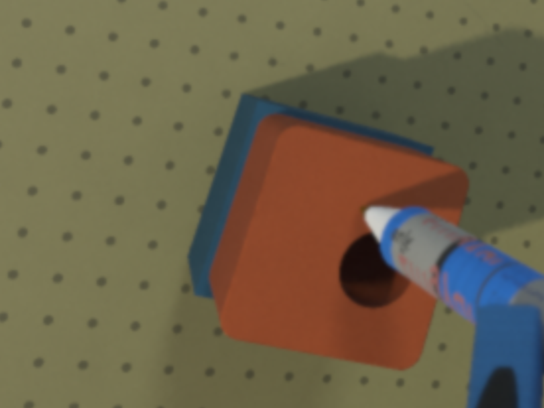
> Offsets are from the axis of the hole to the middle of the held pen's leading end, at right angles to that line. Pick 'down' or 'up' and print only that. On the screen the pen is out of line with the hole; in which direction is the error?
up
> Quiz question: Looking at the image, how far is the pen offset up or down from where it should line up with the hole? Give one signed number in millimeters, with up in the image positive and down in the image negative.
+11.3 mm
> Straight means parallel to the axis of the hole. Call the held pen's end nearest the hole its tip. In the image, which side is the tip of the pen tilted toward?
Left
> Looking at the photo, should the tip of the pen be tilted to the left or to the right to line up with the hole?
To the right.
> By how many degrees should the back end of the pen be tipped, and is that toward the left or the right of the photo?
10.7°, toward the left.
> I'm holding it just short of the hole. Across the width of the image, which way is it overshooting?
To the left.
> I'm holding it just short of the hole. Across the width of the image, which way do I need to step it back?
To the right.
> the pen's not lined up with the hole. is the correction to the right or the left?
to the right
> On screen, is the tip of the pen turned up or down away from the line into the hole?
up
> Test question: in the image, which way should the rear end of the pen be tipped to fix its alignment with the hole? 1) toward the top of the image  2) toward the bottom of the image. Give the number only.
1
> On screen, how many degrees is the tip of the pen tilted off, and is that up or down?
5.9°, up
